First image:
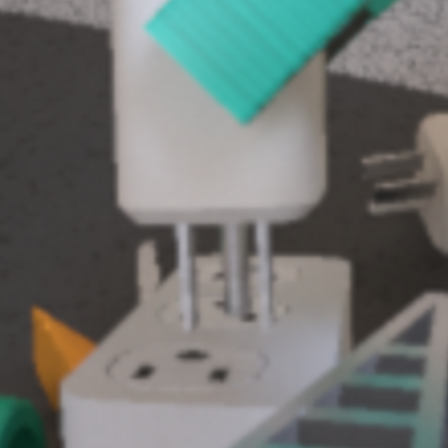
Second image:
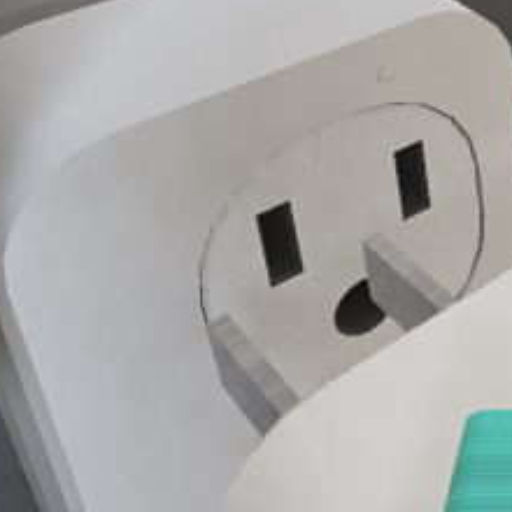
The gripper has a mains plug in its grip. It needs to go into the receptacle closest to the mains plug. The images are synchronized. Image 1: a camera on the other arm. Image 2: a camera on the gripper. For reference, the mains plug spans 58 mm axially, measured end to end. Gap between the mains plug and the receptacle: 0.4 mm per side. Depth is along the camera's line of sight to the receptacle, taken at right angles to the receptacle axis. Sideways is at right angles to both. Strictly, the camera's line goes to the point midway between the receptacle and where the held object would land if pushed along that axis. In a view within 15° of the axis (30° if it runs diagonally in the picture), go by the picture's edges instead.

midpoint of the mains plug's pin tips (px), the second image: [310, 351]
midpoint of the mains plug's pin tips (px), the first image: [233, 322]
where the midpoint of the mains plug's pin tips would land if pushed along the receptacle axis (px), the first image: [234, 366]
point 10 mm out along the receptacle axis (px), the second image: [414, 314]
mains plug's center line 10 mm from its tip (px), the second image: [376, 423]
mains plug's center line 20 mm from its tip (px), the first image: [228, 204]

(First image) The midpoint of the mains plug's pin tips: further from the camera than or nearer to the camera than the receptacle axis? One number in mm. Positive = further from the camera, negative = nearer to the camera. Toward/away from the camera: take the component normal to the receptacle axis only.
-1.4

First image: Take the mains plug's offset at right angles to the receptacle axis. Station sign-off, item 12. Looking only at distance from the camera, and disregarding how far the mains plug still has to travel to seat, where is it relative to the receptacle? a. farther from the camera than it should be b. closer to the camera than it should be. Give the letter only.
b
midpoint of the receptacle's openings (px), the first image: [187, 364]

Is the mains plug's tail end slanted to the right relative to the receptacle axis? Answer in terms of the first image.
no
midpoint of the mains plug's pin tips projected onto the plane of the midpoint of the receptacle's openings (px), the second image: [269, 301]
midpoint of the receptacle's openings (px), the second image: [357, 256]

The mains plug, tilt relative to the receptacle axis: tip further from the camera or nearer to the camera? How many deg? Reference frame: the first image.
1° nearer

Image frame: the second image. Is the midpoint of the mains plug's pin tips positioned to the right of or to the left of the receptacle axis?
left

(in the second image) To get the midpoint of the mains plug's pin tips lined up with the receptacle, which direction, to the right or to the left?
right
